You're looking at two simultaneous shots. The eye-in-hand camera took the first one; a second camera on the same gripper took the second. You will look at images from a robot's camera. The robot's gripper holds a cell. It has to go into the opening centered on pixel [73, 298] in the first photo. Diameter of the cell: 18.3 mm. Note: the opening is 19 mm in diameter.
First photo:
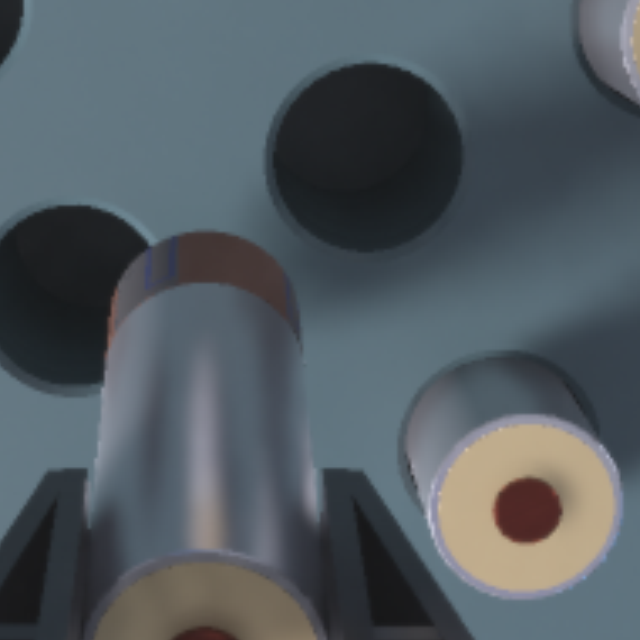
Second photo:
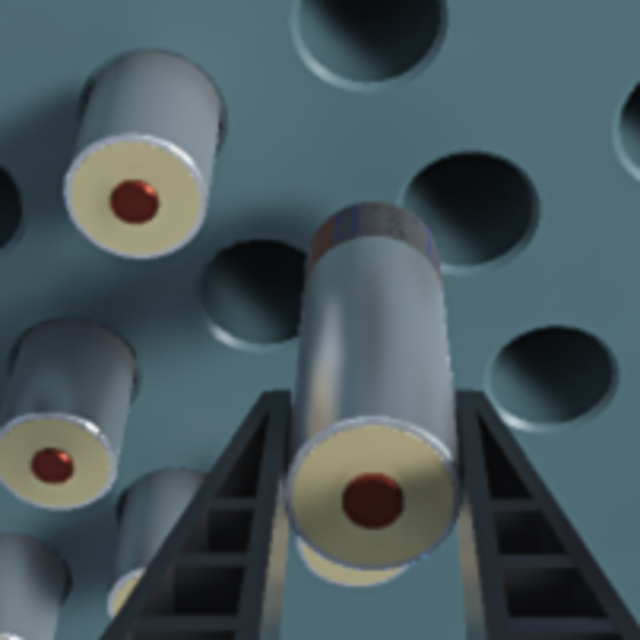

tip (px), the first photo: [204, 318]
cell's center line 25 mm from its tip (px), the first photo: [204, 427]
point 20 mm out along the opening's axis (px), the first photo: [60, 339]
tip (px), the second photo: [372, 263]
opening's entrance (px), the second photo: [467, 214]
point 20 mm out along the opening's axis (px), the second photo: [474, 291]
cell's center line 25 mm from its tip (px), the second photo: [372, 337]
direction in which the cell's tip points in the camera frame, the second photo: [0.04, -0.45, 0.89]
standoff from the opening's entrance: 12.2 mm
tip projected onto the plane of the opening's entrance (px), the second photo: [372, 217]
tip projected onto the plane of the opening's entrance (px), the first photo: [205, 294]

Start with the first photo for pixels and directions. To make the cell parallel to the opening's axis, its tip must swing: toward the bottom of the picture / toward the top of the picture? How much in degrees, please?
11° down

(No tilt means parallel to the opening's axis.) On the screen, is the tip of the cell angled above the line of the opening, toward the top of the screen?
Yes

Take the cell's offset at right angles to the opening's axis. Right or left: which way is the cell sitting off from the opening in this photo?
right

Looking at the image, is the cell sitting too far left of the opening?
No

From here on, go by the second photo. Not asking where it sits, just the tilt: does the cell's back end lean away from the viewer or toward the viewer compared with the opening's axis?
toward

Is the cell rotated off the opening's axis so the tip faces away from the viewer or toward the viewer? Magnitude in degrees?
11° away

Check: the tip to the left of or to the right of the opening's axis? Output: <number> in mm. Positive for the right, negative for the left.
-13.5

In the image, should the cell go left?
No
